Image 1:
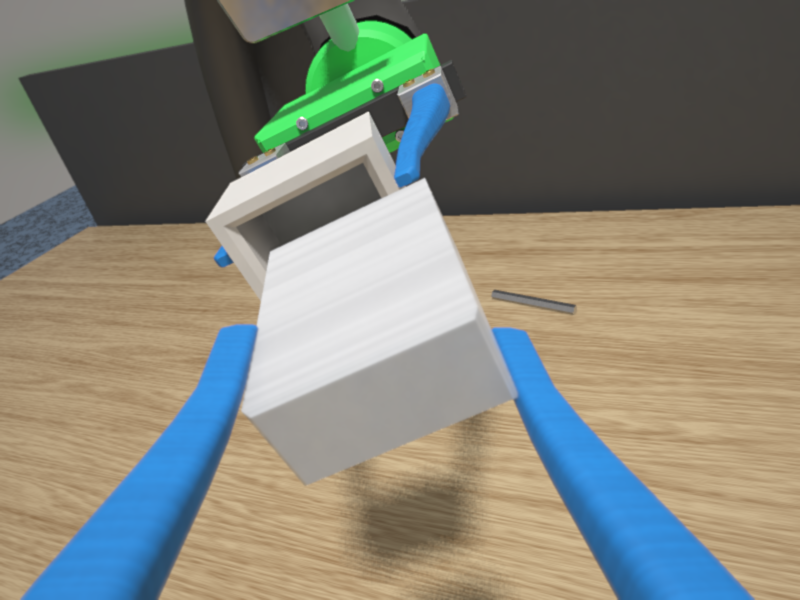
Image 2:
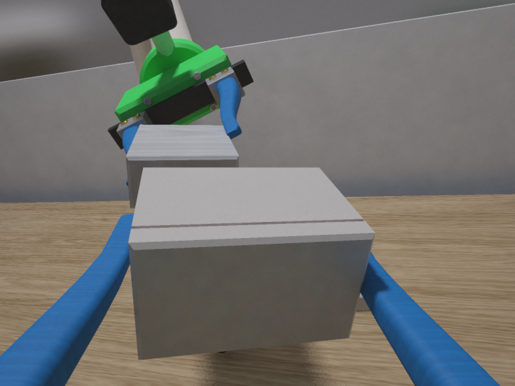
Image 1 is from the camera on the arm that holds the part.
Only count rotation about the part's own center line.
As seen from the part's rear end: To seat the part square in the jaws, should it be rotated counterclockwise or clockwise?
clockwise
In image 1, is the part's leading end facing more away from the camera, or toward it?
away
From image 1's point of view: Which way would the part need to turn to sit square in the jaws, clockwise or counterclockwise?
clockwise
